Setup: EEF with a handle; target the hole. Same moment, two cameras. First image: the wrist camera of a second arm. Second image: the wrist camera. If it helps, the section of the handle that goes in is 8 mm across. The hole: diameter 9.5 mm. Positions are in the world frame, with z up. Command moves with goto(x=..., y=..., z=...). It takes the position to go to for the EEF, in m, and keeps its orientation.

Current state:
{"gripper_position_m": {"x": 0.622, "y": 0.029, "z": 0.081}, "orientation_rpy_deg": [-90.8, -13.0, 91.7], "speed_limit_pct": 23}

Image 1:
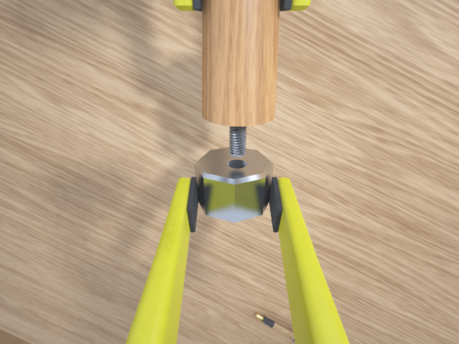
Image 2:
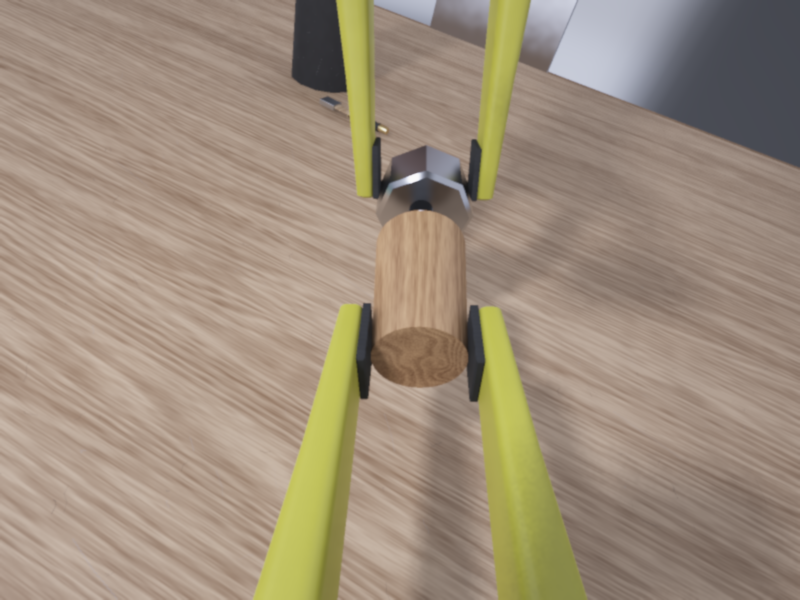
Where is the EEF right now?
{"x": 0.622, "y": 0.029, "z": 0.081}
